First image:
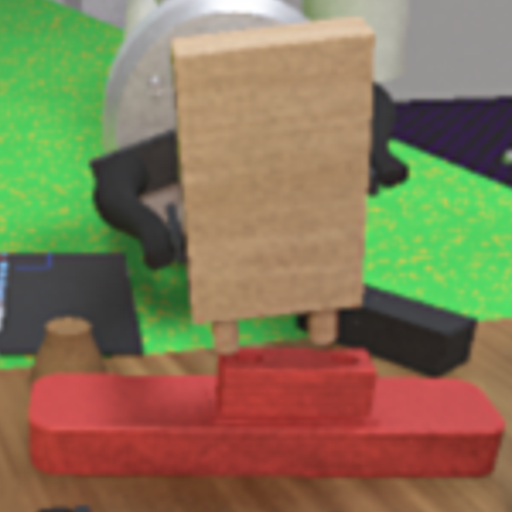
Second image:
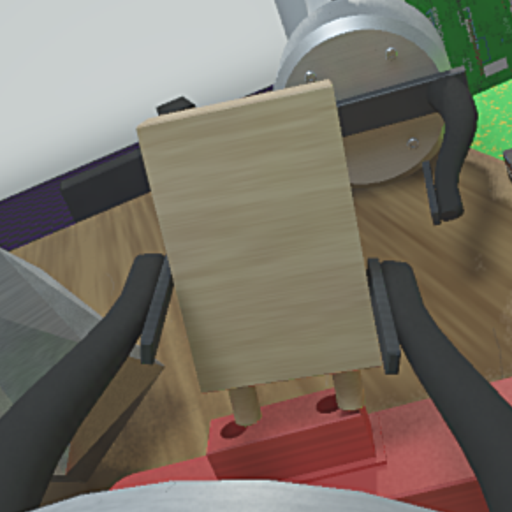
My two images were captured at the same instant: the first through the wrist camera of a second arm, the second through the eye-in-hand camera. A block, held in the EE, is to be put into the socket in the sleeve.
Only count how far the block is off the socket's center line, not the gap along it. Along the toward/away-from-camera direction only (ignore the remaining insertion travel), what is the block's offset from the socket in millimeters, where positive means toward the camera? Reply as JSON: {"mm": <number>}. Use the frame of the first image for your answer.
{"mm": -2.6}

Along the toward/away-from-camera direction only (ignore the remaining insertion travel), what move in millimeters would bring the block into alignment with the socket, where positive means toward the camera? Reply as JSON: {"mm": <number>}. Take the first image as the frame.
{"mm": 2.6}

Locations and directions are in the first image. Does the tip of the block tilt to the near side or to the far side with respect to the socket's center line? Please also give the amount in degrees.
9° to the far side

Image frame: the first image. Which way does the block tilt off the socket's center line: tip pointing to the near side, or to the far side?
Far side

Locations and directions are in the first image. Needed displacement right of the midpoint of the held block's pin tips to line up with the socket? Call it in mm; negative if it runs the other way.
5.8

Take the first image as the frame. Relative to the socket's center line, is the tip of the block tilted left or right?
Right

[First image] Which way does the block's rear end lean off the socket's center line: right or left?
Left
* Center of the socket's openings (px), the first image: (296, 358)
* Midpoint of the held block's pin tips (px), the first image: (274, 344)
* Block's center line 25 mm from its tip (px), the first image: (272, 248)
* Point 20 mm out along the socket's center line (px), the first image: (306, 278)
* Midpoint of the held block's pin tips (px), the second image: (300, 413)
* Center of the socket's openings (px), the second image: (281, 416)
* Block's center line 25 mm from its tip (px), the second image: (278, 310)
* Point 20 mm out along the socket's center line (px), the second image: (252, 345)
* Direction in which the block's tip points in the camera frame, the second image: [0.22, 0.94, 0.27]
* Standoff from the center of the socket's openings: 2.2 mm
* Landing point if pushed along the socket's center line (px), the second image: (303, 420)
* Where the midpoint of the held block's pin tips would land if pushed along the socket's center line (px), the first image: (273, 352)
